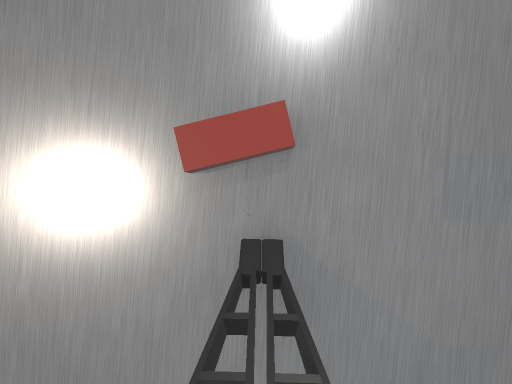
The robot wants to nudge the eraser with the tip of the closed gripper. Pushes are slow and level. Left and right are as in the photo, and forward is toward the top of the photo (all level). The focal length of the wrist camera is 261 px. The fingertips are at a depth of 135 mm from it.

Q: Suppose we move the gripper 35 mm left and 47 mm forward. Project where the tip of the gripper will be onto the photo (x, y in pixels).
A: [194, 155]

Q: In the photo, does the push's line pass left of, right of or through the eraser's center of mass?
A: Left of it

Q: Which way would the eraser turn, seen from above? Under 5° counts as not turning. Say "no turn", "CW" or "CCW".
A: CW

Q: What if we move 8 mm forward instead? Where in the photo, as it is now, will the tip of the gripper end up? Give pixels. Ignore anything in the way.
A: [261, 229]
